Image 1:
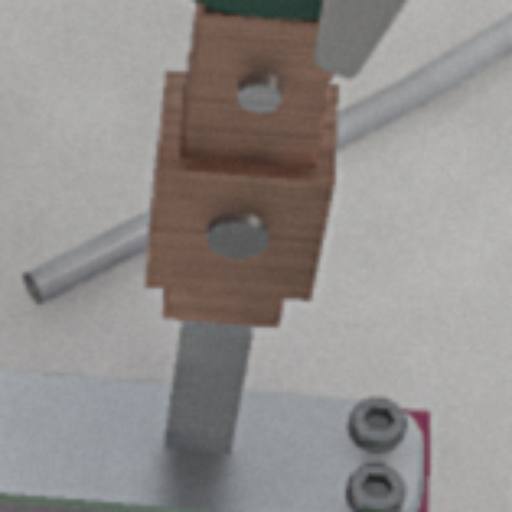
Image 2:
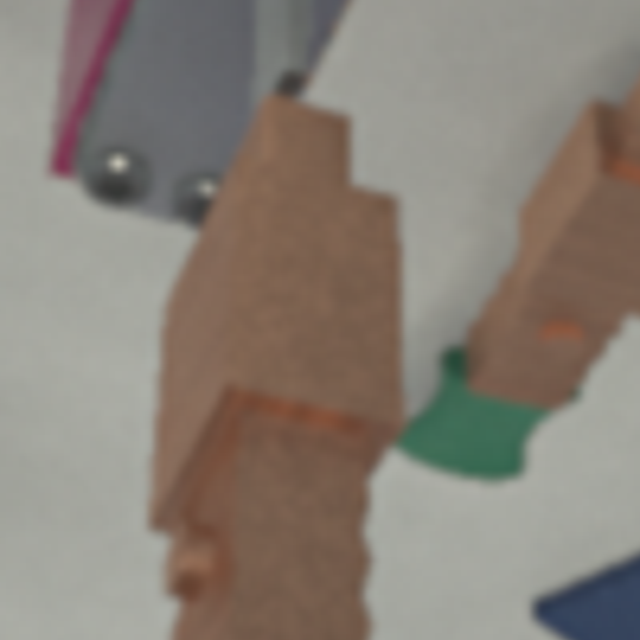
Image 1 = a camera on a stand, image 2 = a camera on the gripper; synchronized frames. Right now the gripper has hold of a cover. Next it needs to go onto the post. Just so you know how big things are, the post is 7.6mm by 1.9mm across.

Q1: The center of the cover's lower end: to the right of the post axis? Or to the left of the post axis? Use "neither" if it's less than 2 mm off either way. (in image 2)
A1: neither
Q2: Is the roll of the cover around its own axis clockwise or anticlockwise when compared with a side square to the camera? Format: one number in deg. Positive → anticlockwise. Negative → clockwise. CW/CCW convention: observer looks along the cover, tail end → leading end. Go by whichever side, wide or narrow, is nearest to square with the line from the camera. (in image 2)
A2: -18
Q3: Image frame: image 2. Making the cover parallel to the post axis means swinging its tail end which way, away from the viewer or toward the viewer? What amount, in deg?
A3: 0°
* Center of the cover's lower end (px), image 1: (222,298)
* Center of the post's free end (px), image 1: (217,325)
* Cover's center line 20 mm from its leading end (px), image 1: (240,184)
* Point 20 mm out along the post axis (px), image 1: (235,214)
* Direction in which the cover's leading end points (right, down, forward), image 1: [-0.03, 0.47, 0.88]
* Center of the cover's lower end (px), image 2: (281,157)
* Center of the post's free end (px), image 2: (279,106)
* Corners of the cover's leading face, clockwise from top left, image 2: (266,89), (353,112), (295,222), (212,200)
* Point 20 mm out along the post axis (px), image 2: (274,309)
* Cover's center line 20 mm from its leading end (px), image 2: (275,369)
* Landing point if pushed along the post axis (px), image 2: (282,107)
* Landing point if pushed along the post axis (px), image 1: (217,327)
